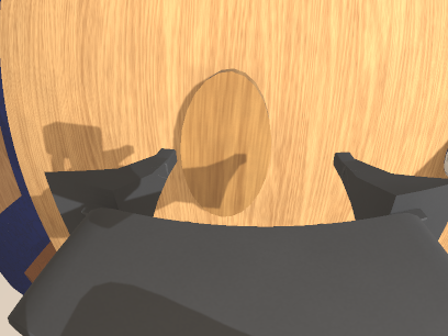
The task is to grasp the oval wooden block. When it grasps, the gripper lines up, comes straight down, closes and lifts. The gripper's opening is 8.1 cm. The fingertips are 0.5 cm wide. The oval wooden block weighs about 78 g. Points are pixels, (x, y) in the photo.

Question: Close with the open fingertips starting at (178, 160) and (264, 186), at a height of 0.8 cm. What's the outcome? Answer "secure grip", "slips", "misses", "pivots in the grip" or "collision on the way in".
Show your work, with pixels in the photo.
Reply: Way in: clear.
The fingers overlap it by 0.8 cm from their tips.
Width at the pads: 7.1 cm
Once gripped, the pads press on it about 10° from head-on.
Weight: about 78 g
Center of mass: (225, 150), 2.5 cm horizontally from the middle of where it's gripped
The pads can hold that.
Answer: secure grip
